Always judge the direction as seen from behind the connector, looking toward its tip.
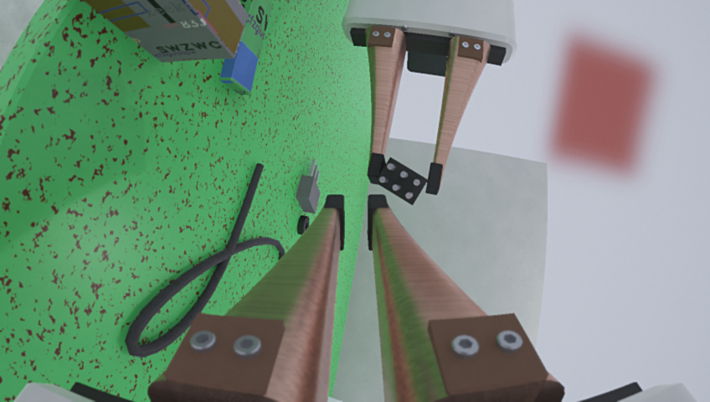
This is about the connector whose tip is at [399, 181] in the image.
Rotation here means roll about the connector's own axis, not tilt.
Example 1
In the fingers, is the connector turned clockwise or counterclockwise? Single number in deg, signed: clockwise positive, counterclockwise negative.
-21.3
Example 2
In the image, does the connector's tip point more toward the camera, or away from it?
toward
